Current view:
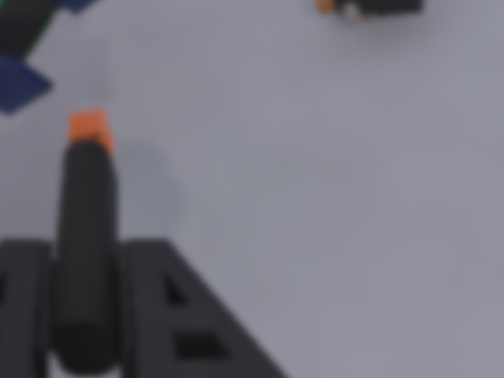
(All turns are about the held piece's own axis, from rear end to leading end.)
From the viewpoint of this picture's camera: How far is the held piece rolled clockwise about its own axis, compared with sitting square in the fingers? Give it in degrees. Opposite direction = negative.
-14
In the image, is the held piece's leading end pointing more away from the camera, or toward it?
Away
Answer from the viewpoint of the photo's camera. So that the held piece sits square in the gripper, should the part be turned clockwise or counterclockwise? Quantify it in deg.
14 degrees clockwise
